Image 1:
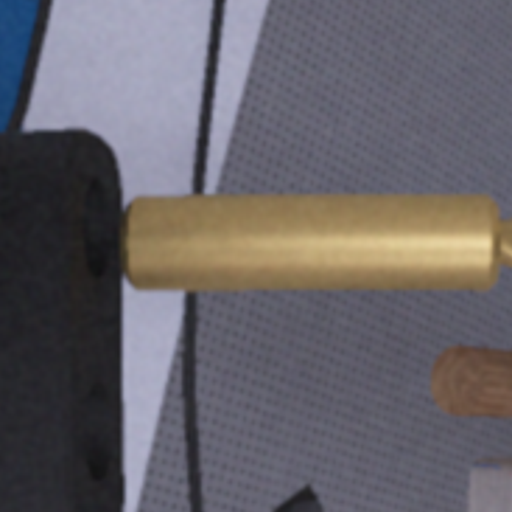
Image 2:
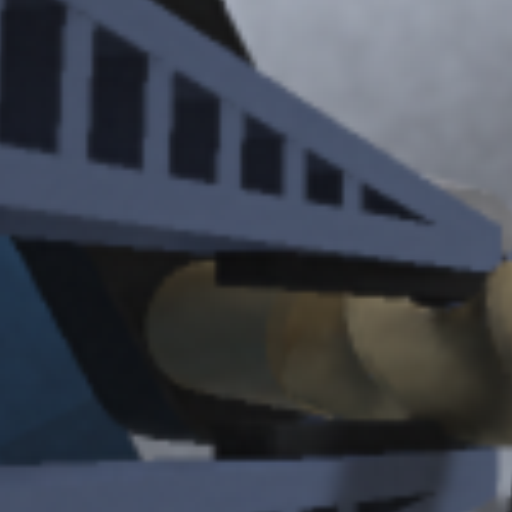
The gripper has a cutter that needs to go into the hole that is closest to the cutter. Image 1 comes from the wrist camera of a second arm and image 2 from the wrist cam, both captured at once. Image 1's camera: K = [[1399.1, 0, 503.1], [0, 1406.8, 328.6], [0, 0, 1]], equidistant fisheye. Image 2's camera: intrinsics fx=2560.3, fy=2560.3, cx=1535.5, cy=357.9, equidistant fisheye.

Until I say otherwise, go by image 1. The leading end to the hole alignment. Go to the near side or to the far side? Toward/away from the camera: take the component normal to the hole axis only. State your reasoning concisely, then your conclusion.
Image 1: leading end at (127, 243), hole at (97, 228)
Image 2: leading end at (203, 326), hole at (255, 306)
Let g be the gap along the axis, d the offset away from image 1's camera, and s the offset downward in image 1
s ≈ 1.9 mm
In image 1 it looks 3.9 mm out along the axis: 0.96 g + 0.29 d = 3.9
In image 2 it looks -5.1 mm out along the axis: 0.32 g - 0.8 d - 0.5 s = -5.1
Solving: g = 2.2 mm, d = 6.1 mm
=> Near side
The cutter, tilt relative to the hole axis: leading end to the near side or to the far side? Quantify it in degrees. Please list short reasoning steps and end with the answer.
If it were straight, the cutter would be seen about 74° from end-on
It's seen about 79° from end-on
Its tail end leans 79 - 74 = 5° to the far side, so its leading end points to the near side
=> 5° to the near side
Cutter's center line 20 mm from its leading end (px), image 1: (283, 242)
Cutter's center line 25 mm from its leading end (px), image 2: (270, 332)
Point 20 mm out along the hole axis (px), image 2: (326, 302)
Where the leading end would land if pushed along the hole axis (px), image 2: (197, 327)
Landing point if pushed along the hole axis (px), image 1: (111, 243)
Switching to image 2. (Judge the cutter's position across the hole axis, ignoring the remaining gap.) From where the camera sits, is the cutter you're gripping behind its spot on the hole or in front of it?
In front
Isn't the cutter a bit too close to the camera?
Yes
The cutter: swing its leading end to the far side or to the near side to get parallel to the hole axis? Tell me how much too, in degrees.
4° to the near side
